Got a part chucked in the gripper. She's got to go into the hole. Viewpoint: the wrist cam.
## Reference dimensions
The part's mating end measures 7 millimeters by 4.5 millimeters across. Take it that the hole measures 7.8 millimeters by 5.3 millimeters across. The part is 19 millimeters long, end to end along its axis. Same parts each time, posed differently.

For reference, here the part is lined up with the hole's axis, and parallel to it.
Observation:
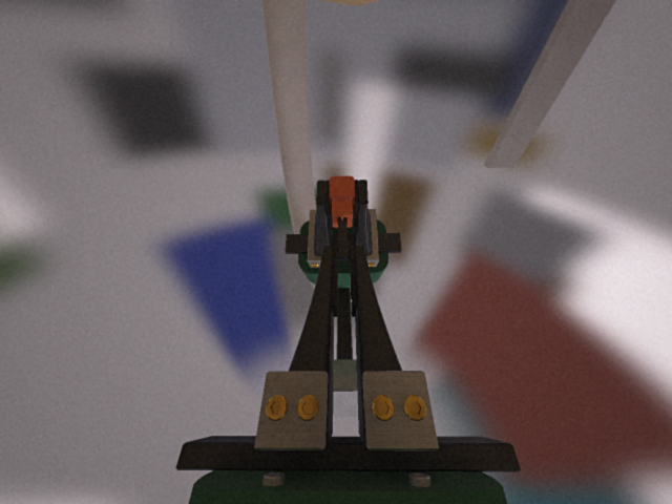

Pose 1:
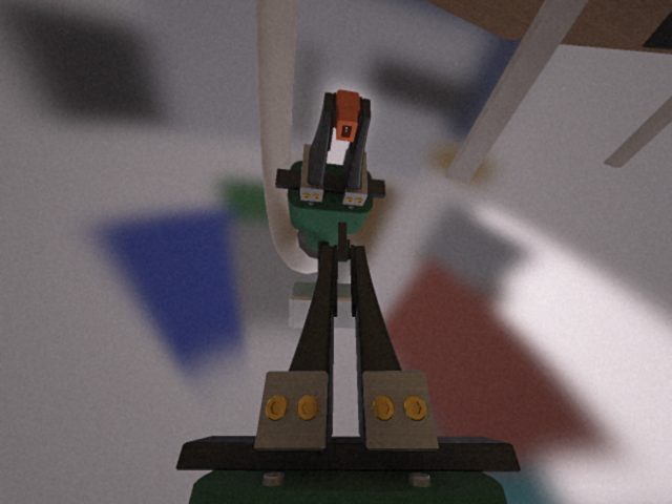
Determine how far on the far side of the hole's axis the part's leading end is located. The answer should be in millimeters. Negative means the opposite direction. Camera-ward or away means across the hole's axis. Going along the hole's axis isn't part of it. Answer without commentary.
+9.0

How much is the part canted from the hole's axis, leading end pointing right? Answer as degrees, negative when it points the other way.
0

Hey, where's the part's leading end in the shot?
[342, 224]

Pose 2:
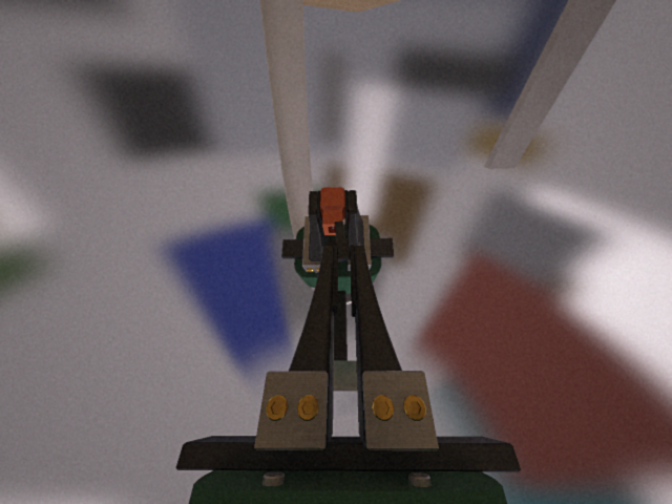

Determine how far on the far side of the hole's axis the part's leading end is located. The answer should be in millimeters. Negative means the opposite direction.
-9.8

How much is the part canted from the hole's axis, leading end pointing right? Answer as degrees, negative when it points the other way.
-7

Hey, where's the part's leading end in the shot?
[338, 223]

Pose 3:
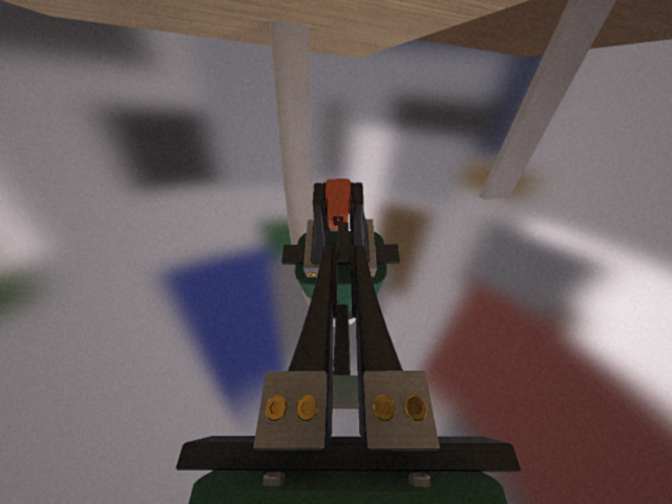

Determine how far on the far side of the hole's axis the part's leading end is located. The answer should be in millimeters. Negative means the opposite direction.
+0.3

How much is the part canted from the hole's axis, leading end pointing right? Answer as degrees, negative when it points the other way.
0

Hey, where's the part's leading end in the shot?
[342, 225]

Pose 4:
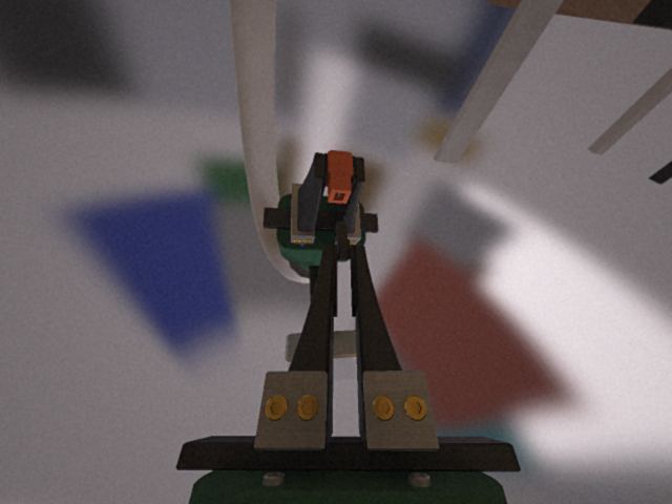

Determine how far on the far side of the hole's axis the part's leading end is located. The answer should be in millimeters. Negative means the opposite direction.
-1.3

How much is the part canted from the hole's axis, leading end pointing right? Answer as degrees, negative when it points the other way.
-2

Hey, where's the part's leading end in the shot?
[340, 222]

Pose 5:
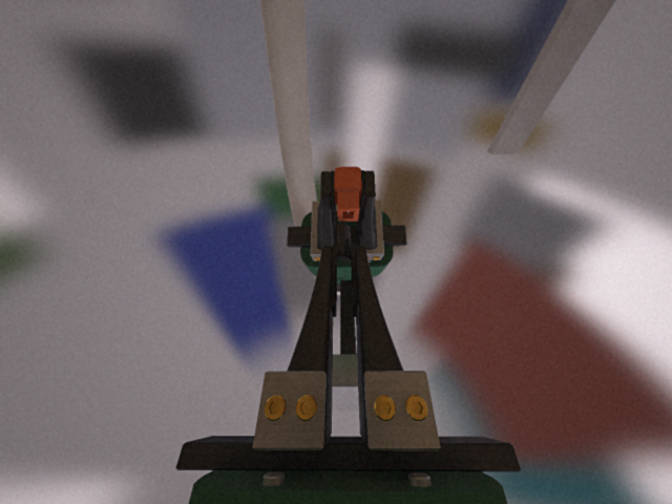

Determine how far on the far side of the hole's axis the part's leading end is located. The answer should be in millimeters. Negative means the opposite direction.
+5.9

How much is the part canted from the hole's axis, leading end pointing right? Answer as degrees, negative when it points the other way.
0

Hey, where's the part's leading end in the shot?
[343, 225]

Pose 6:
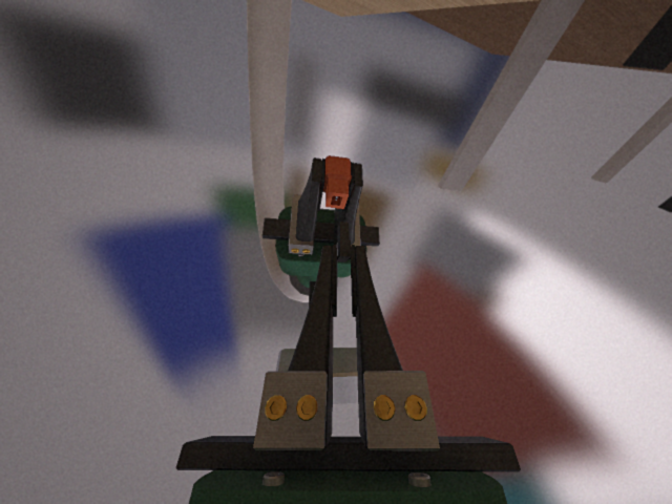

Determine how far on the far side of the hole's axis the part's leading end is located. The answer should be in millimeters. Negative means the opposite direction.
+4.1

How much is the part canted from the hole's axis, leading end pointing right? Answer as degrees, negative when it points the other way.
0

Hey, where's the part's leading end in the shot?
[343, 224]

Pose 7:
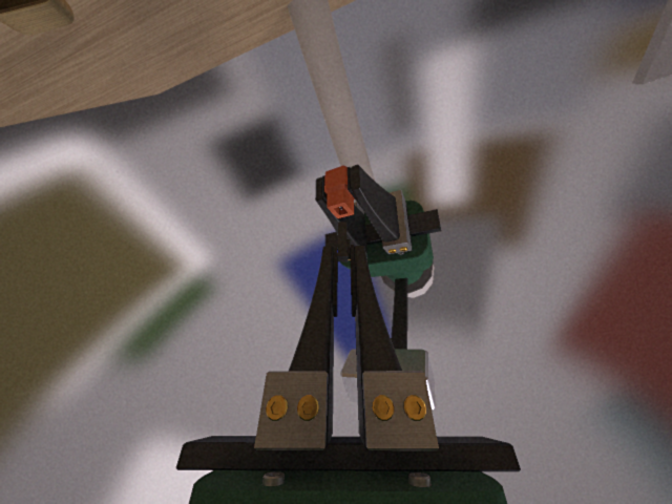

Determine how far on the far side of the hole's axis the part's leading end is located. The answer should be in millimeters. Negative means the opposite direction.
-1.4

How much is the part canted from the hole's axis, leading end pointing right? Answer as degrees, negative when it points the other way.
0

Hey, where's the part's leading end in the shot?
[342, 224]
